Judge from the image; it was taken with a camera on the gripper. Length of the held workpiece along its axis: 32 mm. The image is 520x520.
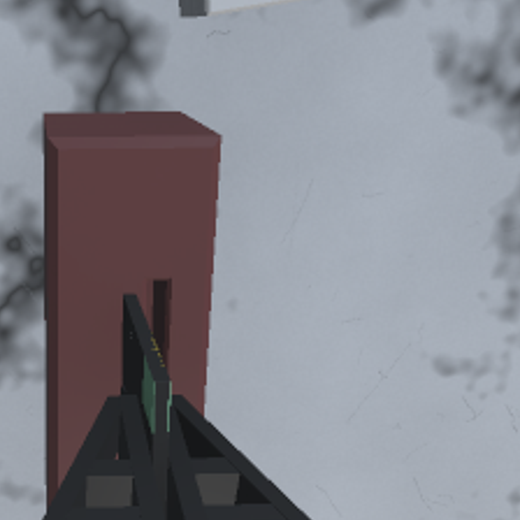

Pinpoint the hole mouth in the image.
[154, 352]
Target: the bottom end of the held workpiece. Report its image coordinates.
[127, 361]
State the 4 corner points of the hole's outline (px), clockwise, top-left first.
[147, 281], [167, 281], [161, 419], [142, 419]
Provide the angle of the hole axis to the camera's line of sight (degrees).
27
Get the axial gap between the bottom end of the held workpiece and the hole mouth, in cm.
0.05
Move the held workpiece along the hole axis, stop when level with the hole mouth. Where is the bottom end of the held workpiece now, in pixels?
[127, 360]
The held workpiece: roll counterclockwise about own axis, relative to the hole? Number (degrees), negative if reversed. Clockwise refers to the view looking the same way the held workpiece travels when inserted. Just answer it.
0
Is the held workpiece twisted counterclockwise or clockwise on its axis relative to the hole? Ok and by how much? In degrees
0°
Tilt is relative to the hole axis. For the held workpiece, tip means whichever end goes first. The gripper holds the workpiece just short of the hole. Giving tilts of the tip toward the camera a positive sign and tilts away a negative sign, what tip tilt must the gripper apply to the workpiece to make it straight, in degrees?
+2°
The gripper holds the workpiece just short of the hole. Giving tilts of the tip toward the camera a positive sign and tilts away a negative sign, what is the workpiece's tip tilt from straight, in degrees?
-2°
